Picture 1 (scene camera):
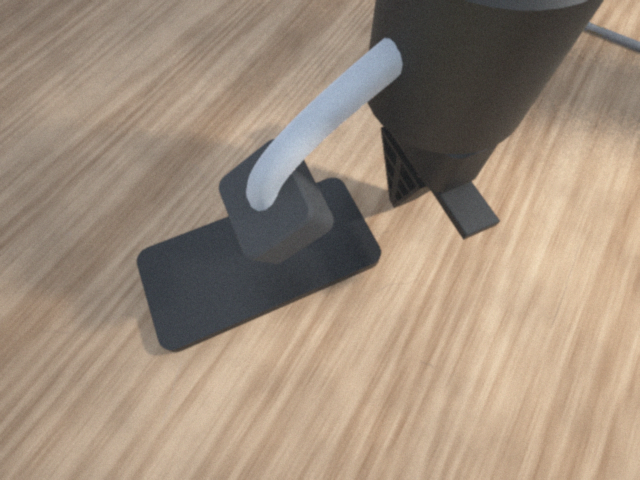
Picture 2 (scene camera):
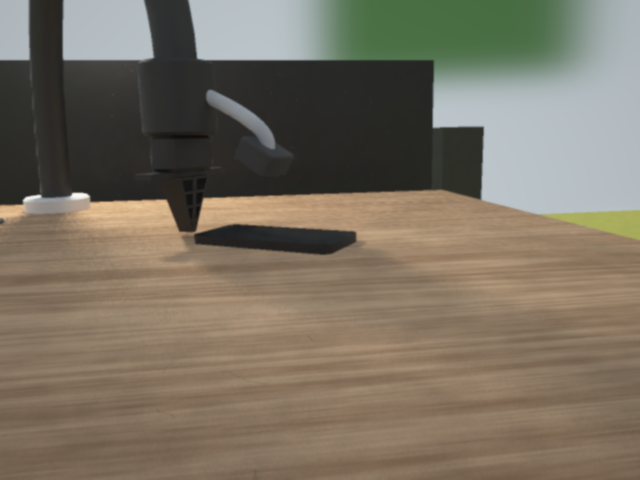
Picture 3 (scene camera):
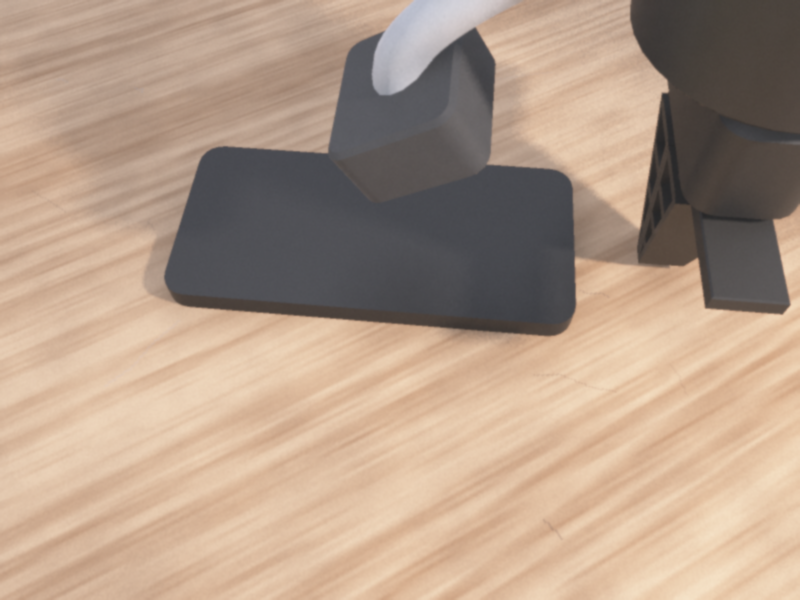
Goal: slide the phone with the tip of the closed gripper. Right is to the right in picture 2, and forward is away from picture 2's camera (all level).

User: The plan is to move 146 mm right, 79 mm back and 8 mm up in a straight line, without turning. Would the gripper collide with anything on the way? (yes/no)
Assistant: yes
